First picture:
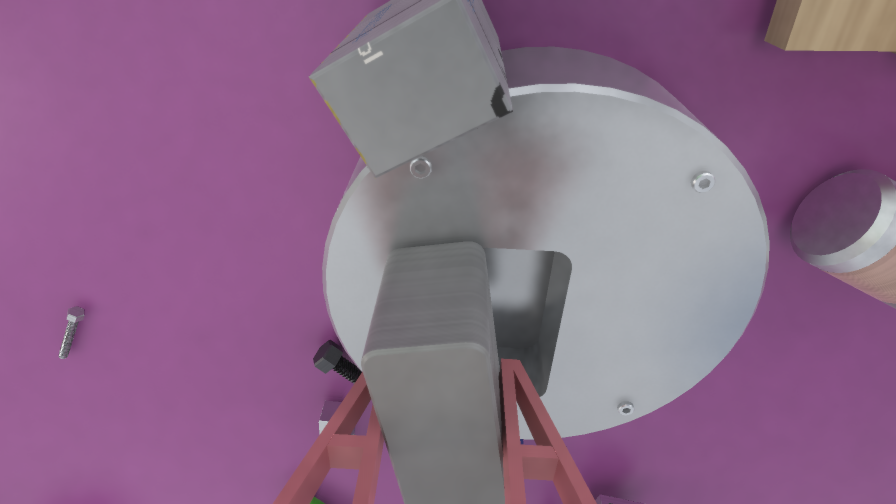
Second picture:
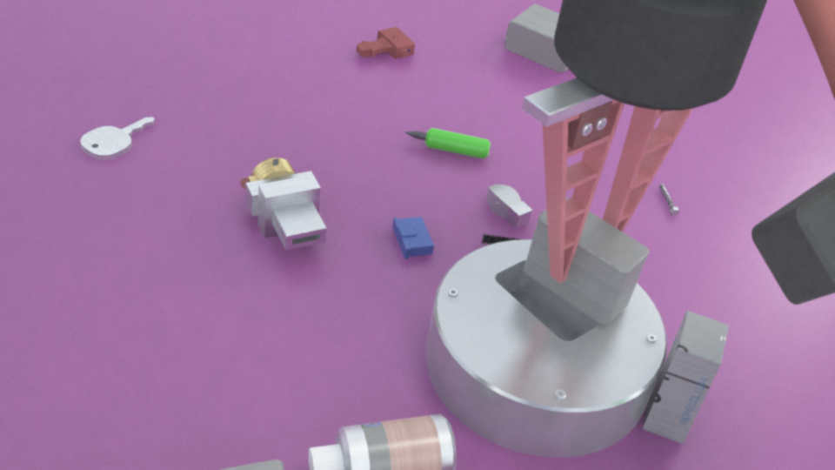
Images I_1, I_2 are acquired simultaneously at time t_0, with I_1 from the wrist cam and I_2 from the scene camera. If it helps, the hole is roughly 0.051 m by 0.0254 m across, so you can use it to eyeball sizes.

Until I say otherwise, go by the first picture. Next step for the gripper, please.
Roll the grasped object 10° clockwise, as seen from its tail end. Shift the grasped object 15.5 mm to the right and 4.1 mm further from the camera. Then slide it straight in.
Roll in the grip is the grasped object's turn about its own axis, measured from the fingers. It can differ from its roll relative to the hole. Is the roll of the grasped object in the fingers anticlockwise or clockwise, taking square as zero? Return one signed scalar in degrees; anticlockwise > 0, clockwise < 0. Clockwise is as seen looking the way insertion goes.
10
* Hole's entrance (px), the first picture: (509, 331)
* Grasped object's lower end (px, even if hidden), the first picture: (448, 325)
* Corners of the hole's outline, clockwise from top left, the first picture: (466, 246), (575, 252), (544, 400), (455, 395)
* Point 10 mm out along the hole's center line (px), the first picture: (511, 359)
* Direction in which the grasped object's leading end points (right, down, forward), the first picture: [0.04, -0.53, 0.85]
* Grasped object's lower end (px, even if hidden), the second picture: (575, 287)
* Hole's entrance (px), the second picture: (546, 299)
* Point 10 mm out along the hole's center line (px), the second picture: (551, 283)
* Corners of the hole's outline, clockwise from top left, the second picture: (490, 276), (529, 257), (604, 322), (566, 344)
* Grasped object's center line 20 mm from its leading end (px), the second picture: (585, 256)
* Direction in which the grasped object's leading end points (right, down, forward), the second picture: [-0.14, 0.73, 0.67]
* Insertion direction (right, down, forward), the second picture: [-0.12, 0.75, 0.65]
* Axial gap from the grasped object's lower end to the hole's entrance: 1.8 mm
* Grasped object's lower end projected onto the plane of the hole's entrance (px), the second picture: (574, 289)
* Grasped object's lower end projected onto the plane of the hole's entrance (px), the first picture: (448, 320)
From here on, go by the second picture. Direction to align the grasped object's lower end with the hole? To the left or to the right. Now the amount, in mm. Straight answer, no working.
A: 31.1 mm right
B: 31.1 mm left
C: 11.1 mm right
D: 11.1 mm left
D
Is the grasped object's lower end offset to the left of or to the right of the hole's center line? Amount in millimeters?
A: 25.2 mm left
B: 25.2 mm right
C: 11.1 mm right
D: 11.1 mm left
C
